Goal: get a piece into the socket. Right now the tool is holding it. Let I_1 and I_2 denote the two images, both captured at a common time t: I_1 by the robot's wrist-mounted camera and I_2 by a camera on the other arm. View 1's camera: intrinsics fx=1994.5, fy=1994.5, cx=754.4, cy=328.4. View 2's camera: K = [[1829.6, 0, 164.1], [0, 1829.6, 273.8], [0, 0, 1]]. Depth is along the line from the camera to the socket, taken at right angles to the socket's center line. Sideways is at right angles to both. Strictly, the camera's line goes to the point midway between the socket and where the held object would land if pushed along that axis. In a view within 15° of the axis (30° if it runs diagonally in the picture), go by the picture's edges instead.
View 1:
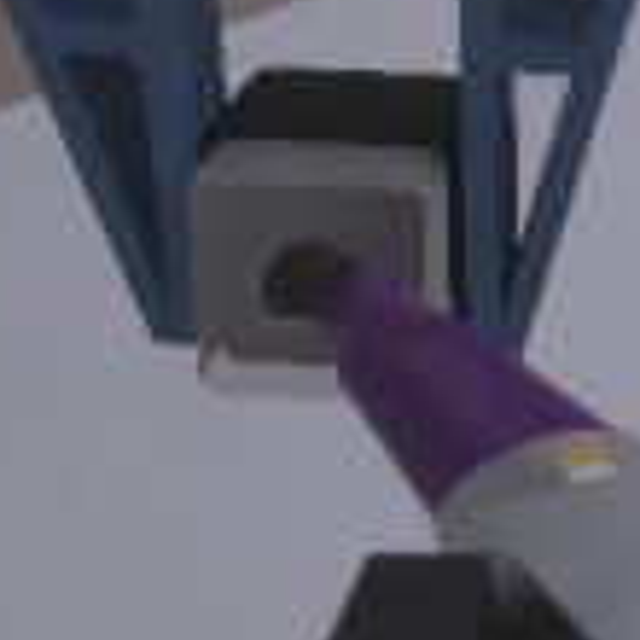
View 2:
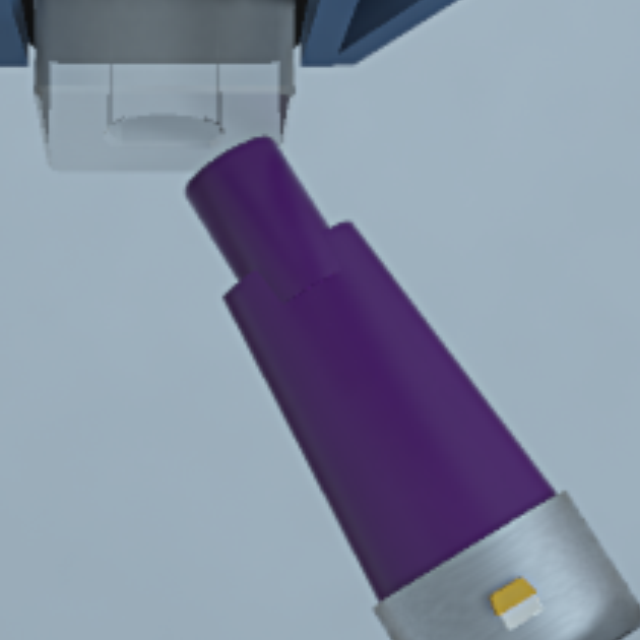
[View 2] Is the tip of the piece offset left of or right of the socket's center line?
right
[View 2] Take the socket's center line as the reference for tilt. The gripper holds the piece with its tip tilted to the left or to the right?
The tip is tilted to the left.
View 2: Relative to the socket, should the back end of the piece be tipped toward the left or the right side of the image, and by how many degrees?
Toward the left side, 30 degrees
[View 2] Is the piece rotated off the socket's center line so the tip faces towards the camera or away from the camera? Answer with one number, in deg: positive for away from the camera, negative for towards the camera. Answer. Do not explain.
-1
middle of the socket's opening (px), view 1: (311, 294)
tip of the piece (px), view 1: (368, 316)
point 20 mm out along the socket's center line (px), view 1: (244, 415)
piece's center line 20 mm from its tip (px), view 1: (483, 431)
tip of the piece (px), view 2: (227, 165)
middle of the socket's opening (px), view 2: (164, 135)
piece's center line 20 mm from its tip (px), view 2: (384, 414)
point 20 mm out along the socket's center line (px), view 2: (164, 425)
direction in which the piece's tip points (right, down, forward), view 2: [-0.51, -0.83, 0.22]
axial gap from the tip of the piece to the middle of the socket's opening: 2 mm
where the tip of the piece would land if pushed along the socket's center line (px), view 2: (227, 139)
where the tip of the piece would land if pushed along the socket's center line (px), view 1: (373, 306)
